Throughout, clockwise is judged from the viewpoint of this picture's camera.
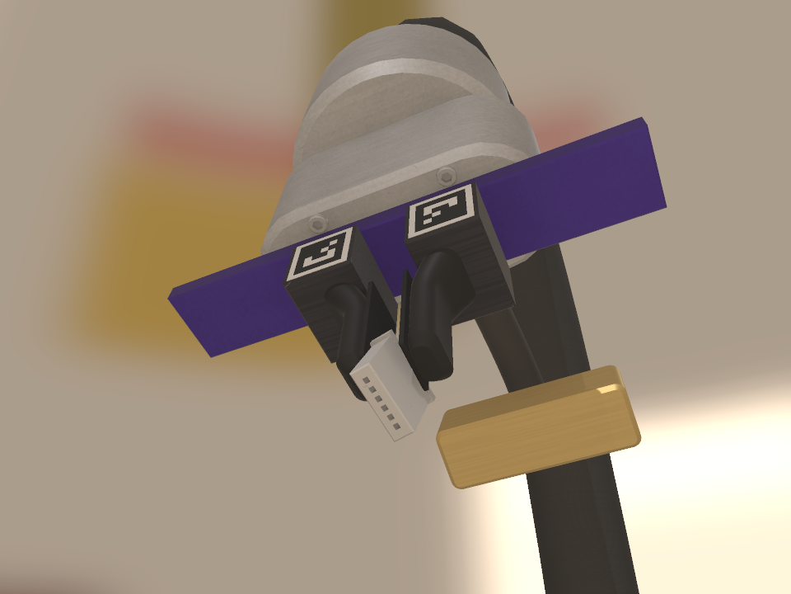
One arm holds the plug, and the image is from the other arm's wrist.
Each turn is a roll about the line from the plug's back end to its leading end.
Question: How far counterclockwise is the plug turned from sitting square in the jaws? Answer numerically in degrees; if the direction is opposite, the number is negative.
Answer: 13
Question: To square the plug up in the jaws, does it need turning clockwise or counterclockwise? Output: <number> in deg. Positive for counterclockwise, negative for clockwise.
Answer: -13
